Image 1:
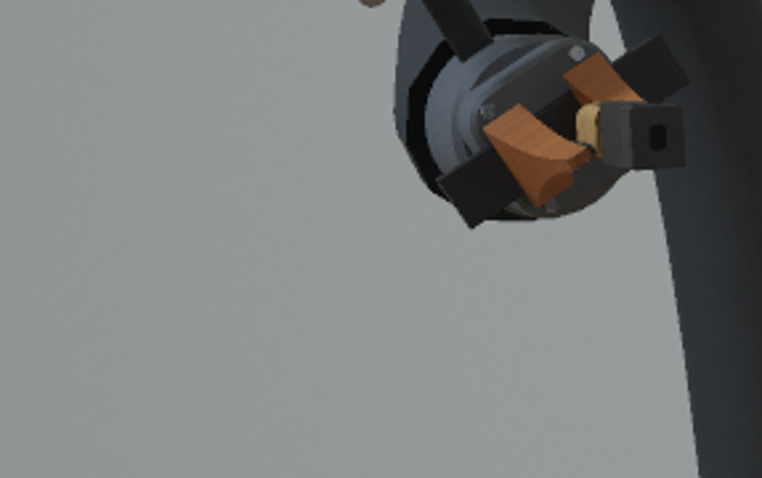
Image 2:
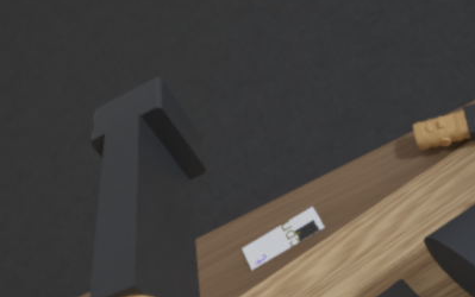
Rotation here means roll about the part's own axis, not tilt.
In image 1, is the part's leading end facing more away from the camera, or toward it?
Toward

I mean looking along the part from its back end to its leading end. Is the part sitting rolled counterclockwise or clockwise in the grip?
Counterclockwise

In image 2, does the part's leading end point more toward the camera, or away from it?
Away

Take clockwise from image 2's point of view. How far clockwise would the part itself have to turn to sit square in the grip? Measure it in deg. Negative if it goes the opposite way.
30
